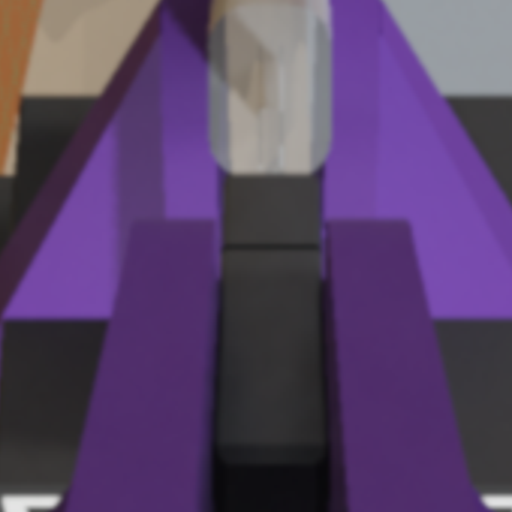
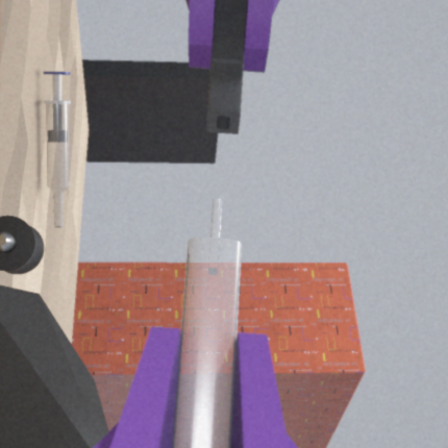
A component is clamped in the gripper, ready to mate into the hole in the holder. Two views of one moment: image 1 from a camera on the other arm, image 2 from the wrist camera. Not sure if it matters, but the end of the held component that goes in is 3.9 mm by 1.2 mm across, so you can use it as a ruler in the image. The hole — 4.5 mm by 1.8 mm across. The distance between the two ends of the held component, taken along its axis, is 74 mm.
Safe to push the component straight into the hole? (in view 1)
Yes. It's lined up and straight, so guide it straight in.
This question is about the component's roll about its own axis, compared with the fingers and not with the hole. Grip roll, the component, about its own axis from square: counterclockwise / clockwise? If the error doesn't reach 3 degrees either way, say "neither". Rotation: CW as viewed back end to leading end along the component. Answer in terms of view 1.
neither
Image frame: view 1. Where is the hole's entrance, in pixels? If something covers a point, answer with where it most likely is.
[271, 241]
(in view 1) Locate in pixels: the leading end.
[269, 139]
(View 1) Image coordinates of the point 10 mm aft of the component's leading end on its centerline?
[270, 66]
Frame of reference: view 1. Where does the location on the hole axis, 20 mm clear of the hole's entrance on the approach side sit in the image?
[271, 78]
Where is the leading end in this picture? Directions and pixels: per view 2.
[217, 203]
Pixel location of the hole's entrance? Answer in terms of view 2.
[223, 122]
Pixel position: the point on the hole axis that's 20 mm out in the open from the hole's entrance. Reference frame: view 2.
[213, 264]
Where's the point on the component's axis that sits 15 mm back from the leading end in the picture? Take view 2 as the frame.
[210, 315]
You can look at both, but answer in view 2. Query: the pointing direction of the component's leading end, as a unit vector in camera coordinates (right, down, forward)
[0.06, -0.95, 0.32]
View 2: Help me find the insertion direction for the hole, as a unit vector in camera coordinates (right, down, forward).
[0.06, -0.95, 0.32]
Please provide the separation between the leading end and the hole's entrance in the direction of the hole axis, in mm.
12
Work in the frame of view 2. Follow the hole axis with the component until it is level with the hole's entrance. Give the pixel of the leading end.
[222, 122]
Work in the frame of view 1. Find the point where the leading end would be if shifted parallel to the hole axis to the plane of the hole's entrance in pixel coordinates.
[269, 241]
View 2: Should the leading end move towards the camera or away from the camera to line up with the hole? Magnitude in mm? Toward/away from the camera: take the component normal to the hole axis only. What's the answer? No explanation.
0 mm
